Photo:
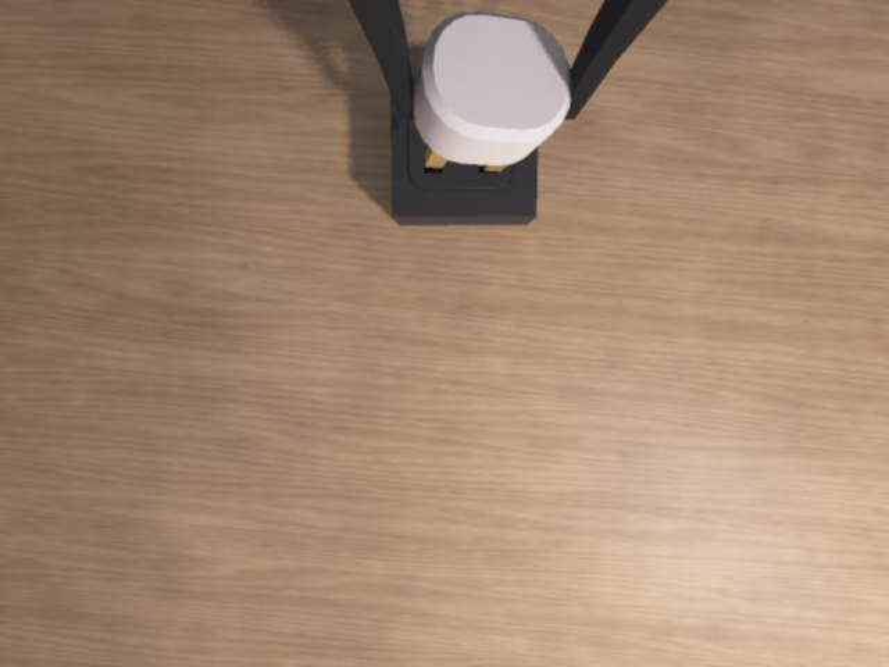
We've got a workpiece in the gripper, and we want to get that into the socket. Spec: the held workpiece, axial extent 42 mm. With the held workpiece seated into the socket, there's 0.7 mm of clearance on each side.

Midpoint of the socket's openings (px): (460, 141)
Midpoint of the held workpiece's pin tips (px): (463, 136)
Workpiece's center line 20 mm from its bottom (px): (478, 111)
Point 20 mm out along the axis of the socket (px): (462, 121)
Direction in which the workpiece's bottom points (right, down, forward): [-0.22, -0.07, 0.97]
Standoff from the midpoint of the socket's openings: 15.3 mm
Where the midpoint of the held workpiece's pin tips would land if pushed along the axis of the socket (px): (461, 150)
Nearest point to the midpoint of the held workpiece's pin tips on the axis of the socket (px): (462, 126)
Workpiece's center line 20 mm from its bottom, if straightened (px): (465, 114)
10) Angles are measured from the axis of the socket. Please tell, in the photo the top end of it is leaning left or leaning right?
right
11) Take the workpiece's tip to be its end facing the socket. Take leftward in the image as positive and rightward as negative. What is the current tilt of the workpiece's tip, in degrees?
12°
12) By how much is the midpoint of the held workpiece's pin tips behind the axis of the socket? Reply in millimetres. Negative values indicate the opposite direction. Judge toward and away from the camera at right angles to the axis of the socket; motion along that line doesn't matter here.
-3.5
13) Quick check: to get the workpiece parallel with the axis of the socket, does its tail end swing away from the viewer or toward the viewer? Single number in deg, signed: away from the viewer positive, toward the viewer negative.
-4
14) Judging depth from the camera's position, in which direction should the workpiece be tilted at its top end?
Toward the camera's position
